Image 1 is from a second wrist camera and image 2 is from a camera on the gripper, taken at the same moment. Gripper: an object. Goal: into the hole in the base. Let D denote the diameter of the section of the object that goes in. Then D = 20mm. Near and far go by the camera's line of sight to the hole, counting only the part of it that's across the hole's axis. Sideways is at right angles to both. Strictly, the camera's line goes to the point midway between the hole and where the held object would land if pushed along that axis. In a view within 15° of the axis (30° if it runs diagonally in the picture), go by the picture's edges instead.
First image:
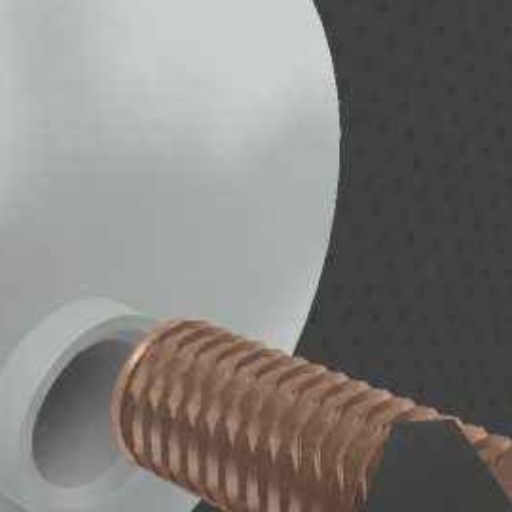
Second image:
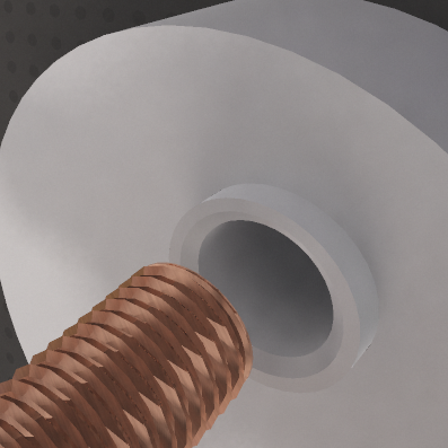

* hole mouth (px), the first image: (103, 418)
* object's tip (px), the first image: (166, 390)
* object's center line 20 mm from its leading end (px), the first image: (280, 441)
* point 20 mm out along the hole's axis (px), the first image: (215, 480)
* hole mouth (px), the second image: (254, 293)
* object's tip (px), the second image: (190, 323)
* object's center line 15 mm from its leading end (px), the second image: (129, 383)
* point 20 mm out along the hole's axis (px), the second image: (178, 359)
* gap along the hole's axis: 0.0077 m
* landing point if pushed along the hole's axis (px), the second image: (217, 301)
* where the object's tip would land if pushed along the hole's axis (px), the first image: (124, 369)
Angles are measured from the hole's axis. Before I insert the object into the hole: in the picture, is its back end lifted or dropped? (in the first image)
Lifted
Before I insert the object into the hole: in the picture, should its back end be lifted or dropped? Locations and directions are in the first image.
Dropped
